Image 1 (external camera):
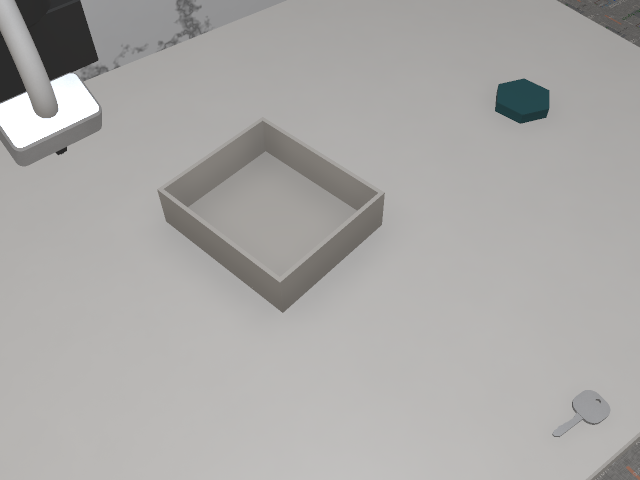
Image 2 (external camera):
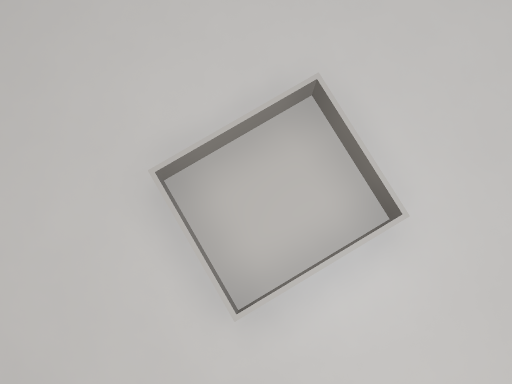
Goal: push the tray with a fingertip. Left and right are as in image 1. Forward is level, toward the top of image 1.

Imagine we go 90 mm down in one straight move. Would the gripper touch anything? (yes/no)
no
